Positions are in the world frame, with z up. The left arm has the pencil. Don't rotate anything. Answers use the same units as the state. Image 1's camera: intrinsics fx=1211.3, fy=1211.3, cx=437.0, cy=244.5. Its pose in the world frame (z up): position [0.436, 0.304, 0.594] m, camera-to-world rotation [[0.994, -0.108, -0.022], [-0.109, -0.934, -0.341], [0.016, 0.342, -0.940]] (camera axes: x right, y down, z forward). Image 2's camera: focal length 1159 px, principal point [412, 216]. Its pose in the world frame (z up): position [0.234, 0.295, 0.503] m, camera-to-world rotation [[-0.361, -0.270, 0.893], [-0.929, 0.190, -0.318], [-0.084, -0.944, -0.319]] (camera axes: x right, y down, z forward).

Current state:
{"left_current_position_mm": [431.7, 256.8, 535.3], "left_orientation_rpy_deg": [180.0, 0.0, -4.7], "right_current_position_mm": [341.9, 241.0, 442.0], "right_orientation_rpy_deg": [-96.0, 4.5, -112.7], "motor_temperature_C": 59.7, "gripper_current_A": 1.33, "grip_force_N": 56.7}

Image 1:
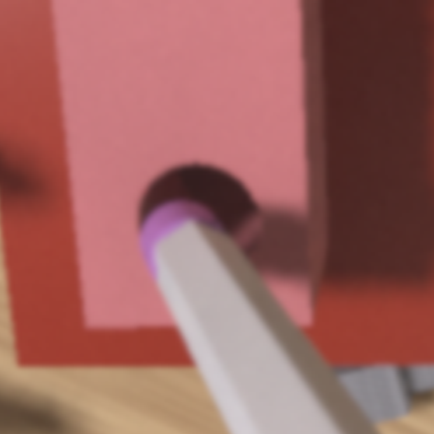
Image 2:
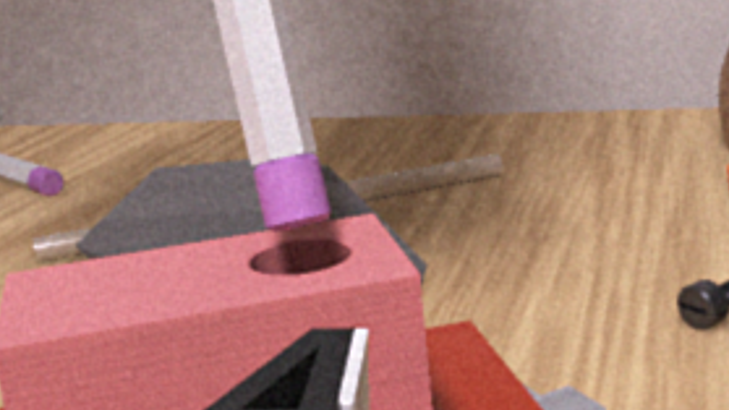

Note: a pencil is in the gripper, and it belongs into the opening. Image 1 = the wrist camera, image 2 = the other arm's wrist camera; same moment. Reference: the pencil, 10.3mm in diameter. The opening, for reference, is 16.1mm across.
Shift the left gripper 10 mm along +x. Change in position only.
[10.0, 0.0, 0.0]
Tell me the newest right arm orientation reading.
[-96.0, 4.5, -112.7]
